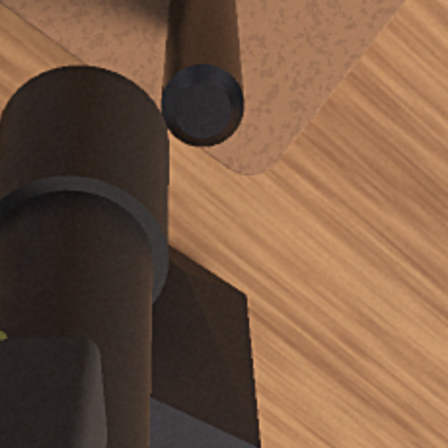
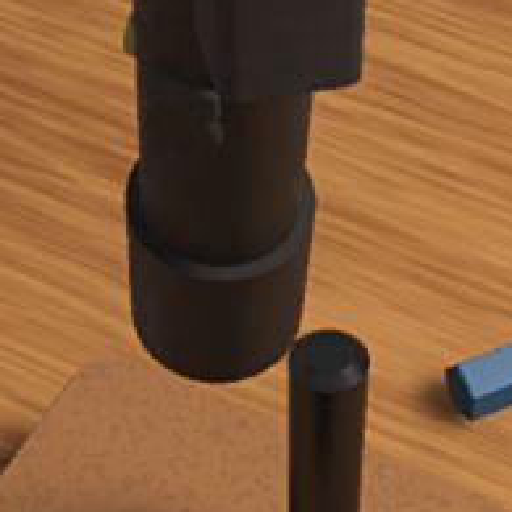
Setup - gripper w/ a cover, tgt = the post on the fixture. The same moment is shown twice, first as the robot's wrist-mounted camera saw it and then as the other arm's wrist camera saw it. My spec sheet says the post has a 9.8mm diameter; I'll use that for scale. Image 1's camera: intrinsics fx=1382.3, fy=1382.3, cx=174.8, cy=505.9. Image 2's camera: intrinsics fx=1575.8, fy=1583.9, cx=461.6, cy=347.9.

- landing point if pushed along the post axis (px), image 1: (90, 114)
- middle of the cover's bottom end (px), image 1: (83, 143)
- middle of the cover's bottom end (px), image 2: (217, 309)
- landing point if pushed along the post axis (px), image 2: (220, 369)
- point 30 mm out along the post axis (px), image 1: (202, 204)
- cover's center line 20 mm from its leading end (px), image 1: (74, 248)
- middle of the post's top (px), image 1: (202, 110)
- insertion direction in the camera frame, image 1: [0.02, -0.55, 0.84]
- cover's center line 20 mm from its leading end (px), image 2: (221, 209)

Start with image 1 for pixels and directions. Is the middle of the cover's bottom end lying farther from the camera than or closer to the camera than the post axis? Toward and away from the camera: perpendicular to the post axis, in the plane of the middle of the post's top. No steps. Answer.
farther

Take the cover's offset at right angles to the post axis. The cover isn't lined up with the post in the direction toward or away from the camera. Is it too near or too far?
Too far

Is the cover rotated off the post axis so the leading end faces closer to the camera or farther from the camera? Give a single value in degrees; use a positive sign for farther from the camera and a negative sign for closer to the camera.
-11

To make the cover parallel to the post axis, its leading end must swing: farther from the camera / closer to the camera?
farther
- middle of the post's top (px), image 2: (329, 350)
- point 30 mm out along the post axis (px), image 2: (335, 165)
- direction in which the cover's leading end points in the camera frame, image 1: [0.00, -0.70, 0.71]
